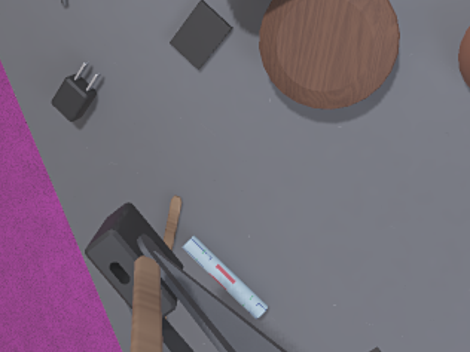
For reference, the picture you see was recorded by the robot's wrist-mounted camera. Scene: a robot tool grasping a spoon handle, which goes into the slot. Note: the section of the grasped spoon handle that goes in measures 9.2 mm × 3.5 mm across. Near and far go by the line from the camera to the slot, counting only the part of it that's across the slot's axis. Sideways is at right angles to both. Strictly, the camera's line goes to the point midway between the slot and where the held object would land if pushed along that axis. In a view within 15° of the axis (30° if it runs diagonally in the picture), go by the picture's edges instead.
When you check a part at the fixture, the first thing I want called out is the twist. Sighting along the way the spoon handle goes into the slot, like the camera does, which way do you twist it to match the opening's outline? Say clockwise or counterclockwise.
clockwise
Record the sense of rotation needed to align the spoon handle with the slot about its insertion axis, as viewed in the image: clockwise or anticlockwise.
clockwise
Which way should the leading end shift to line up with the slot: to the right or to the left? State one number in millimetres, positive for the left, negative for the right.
7.6
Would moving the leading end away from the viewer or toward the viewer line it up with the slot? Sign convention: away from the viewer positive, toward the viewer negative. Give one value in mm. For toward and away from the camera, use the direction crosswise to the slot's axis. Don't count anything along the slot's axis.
15.8
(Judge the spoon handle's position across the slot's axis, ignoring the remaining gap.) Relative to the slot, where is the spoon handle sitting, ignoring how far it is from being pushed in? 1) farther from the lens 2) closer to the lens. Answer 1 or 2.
2
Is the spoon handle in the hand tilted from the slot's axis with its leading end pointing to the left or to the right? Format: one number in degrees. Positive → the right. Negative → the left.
-9
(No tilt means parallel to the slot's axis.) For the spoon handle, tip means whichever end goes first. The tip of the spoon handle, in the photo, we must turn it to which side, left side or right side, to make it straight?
right
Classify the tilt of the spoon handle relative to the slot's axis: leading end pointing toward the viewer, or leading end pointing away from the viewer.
Toward
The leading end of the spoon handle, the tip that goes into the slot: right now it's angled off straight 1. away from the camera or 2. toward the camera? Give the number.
2
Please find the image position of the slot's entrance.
(119, 273)
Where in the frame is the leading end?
(147, 260)
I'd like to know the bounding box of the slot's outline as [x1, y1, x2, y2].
[109, 261, 130, 284]
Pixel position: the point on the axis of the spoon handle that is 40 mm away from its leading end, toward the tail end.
(146, 328)
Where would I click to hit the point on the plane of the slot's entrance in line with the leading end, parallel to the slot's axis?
(153, 244)
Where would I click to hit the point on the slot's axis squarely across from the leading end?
(111, 290)
